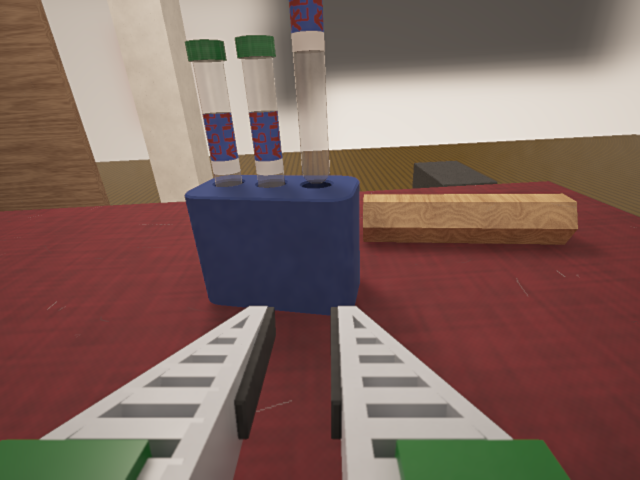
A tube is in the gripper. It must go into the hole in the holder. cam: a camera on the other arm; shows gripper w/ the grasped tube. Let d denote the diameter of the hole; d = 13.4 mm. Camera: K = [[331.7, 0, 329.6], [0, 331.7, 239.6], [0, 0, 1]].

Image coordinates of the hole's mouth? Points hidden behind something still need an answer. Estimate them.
(316, 183)
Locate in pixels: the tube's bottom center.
(316, 183)
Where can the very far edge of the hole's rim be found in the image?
(316, 180)
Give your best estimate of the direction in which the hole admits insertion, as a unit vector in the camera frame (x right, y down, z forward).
[0.04, 0.91, 0.42]
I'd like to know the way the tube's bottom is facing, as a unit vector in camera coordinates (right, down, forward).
[0.04, 0.91, 0.42]
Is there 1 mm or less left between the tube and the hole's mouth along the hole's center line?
yes
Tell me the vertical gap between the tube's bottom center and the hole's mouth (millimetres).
0 mm
